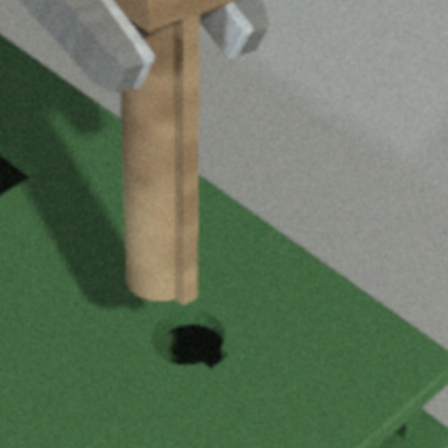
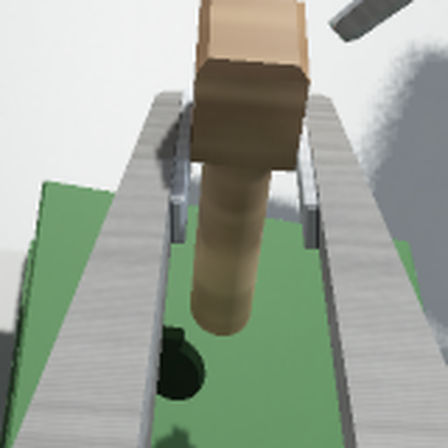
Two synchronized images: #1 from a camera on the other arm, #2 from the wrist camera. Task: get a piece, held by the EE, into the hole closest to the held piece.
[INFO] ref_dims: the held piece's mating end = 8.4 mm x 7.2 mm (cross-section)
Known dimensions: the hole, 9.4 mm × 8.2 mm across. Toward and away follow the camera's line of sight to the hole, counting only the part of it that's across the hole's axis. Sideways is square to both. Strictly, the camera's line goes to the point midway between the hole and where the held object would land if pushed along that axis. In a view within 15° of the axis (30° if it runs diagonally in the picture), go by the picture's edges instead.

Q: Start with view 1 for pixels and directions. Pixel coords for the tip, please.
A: [161, 279]

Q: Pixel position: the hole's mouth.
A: [188, 337]

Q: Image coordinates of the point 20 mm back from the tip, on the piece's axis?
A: [159, 116]

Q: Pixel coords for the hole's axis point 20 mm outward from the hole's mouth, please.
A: [173, 212]

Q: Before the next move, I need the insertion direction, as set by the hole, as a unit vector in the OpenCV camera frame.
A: [-0.02, 0.65, 0.76]

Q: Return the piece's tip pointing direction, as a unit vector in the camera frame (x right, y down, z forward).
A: [-0.09, 0.76, 0.64]

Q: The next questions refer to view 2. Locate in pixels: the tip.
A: [220, 306]

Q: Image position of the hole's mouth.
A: [173, 367]

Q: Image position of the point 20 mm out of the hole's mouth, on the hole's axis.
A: [209, 268]

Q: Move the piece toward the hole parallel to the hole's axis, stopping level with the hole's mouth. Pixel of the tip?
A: [197, 366]

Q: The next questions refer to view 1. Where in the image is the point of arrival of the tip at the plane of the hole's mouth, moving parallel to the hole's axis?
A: [171, 354]

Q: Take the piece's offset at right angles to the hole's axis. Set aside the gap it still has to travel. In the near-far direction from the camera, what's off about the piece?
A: It's too near the camera.

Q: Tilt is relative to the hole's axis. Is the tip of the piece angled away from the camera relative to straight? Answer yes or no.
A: no

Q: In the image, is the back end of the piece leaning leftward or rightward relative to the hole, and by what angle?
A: Rightward, 6°

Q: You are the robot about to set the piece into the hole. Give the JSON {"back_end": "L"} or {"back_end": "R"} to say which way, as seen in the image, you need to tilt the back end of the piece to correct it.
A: {"back_end": "L"}

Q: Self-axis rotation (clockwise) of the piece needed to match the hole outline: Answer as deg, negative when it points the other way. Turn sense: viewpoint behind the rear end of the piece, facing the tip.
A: -2

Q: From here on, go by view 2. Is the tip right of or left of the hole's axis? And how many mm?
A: 2.7 mm right

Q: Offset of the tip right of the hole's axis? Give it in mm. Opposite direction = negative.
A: 2.7
